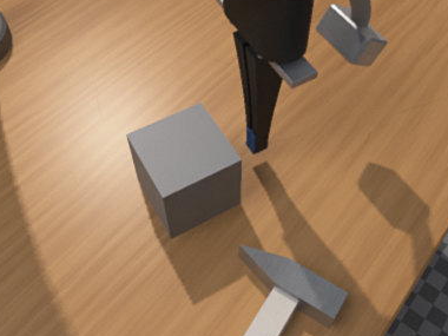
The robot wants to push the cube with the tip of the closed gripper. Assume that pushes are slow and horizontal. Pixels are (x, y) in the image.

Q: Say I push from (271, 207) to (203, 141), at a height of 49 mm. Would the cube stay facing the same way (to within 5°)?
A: No.
